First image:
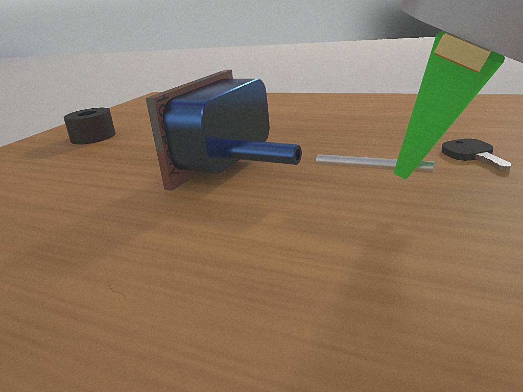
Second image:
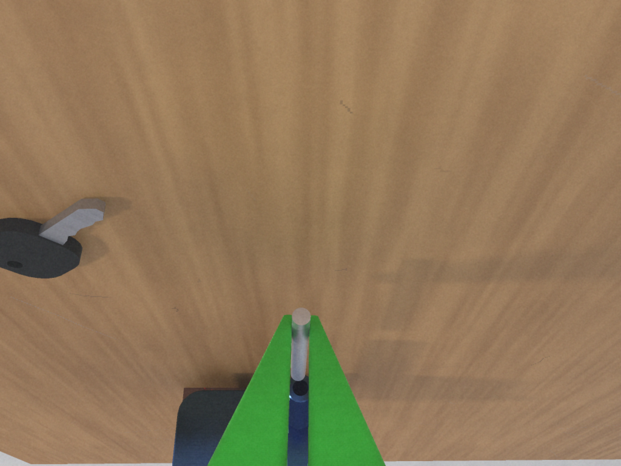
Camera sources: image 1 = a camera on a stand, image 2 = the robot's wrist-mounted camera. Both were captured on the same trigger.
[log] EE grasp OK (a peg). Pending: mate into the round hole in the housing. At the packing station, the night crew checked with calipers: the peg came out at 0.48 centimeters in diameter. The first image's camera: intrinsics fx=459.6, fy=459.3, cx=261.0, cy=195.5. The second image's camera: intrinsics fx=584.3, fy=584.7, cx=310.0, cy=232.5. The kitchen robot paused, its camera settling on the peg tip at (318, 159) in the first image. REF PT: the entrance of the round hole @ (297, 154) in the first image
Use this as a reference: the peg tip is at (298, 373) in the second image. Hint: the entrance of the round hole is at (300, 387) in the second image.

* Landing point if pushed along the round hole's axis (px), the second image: (297, 382)
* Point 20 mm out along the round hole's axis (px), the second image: (301, 369)
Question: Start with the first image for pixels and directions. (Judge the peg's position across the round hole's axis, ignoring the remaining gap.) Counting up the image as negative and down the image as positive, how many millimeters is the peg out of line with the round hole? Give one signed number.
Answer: +1.4 mm
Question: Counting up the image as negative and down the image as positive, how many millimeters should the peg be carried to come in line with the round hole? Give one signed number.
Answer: -1.4 mm
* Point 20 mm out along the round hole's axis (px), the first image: (337, 158)
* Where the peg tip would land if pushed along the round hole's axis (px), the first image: (298, 157)
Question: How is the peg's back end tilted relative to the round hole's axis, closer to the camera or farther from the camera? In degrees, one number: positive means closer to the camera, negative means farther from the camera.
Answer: 1
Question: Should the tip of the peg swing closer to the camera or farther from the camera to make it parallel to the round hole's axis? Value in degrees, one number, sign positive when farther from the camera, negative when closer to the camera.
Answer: -1
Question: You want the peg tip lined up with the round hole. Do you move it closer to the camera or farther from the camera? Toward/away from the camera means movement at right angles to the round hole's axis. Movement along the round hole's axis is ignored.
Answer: Closer
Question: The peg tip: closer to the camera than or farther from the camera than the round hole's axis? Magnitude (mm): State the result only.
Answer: Farther, 1.6 mm
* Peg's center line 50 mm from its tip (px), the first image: (430, 167)
